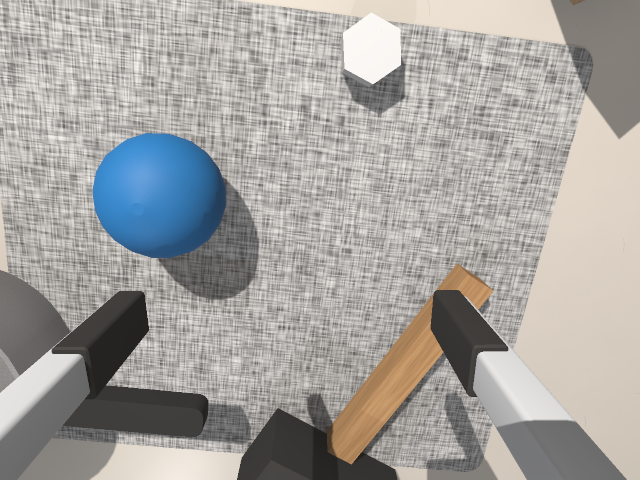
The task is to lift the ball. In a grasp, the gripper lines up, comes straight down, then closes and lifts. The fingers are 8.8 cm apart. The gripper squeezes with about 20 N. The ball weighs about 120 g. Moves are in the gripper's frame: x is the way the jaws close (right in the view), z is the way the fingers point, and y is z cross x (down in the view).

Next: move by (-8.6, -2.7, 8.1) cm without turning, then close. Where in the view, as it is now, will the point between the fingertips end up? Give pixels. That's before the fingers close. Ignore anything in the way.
(121, 185)

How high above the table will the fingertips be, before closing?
7.6 cm

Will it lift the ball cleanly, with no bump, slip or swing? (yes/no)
no

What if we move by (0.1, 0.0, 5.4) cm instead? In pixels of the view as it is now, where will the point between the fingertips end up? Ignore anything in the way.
(299, 254)

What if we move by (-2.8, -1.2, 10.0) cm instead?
(248, 206)

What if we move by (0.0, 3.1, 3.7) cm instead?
(296, 338)

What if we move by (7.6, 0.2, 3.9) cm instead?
(481, 270)

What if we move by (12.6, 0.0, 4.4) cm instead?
(597, 262)

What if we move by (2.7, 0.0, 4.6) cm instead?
(359, 261)

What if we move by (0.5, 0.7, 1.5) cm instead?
(307, 310)

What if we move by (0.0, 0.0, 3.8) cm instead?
(295, 268)
